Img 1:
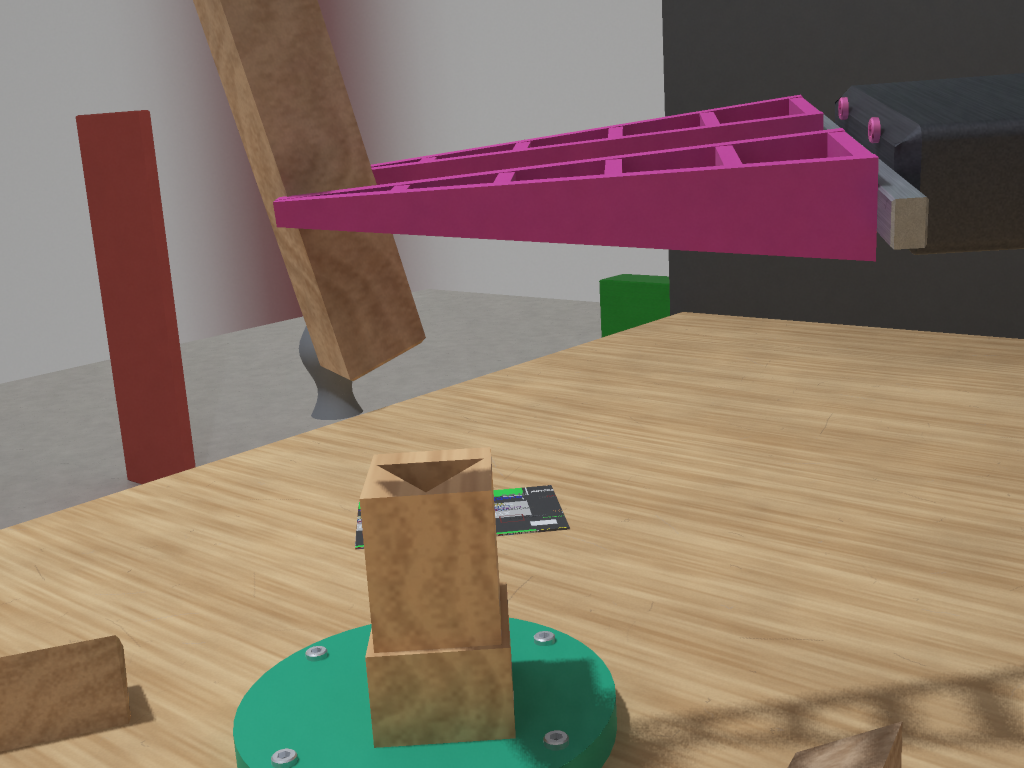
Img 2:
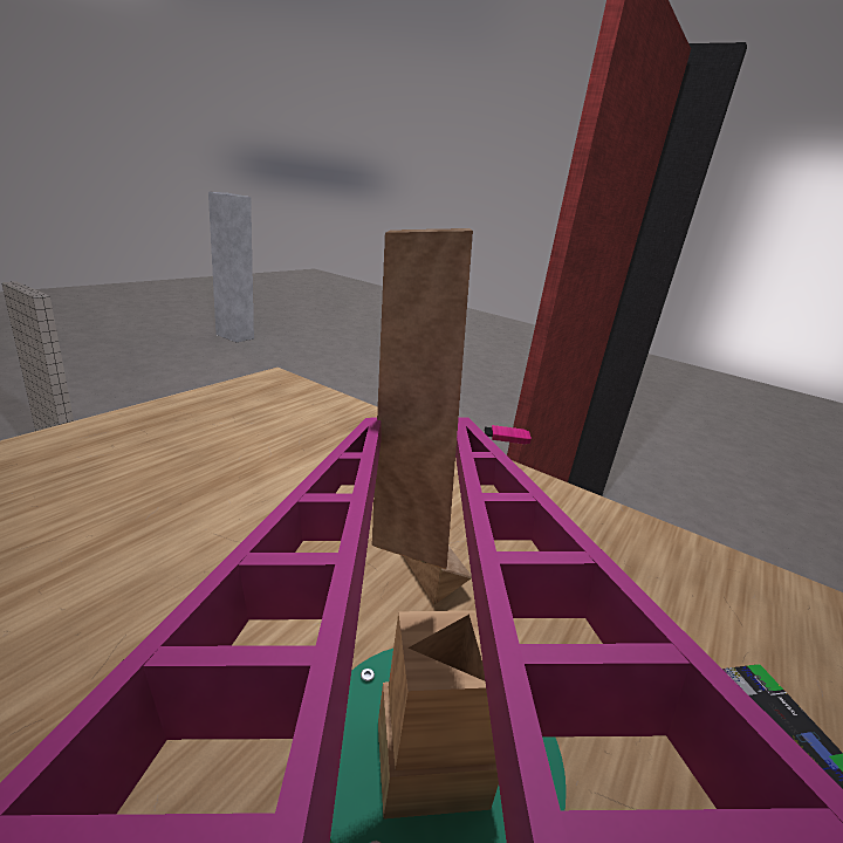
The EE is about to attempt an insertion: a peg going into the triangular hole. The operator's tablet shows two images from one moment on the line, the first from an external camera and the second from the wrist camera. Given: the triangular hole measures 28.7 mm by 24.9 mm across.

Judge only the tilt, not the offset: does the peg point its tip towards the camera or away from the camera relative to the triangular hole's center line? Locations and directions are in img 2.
Towards

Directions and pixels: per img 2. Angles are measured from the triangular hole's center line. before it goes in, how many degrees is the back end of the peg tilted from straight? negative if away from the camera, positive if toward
-12°
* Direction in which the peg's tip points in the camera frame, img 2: [-0.06, 0.98, 0.21]
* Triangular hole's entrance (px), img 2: [455, 646]

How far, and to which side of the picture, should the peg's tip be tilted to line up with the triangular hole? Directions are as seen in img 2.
5° to the left

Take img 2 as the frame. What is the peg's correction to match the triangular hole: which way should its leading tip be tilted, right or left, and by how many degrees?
Left, 5 degrees
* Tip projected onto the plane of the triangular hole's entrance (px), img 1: [378, 493]
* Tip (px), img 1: [366, 363]
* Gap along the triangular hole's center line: 32.6 mm
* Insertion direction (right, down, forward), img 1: [0.06, 0.97, 0.23]
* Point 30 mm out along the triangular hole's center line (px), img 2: [468, 580]
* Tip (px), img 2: [419, 549]
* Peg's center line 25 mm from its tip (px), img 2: [424, 478]

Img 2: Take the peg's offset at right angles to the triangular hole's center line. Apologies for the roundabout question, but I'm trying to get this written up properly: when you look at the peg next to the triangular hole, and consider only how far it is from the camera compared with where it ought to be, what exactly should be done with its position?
Move it closer to the camera

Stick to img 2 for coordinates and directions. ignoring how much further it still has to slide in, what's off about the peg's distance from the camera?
it's too far
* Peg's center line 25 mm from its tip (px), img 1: [333, 264]
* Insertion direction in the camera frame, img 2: [-0.12, 0.90, 0.42]
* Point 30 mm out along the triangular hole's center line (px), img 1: [420, 358]

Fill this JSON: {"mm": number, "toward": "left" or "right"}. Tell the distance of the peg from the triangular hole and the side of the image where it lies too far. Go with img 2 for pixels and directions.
{"mm": 17.6, "toward": "left"}

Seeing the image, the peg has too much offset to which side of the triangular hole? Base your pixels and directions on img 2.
The left
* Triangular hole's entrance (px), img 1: [429, 471]
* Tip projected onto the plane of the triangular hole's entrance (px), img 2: [409, 620]

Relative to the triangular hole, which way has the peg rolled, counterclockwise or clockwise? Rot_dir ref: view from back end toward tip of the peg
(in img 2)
Clockwise

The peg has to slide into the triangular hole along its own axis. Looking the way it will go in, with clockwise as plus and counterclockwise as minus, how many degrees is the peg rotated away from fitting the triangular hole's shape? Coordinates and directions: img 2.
+7°
